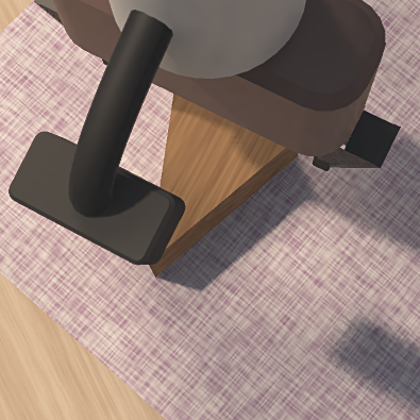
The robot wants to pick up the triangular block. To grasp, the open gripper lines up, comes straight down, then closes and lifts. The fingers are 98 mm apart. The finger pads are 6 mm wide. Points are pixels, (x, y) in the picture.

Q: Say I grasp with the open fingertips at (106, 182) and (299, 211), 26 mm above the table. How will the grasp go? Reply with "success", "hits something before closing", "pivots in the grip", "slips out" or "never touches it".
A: success
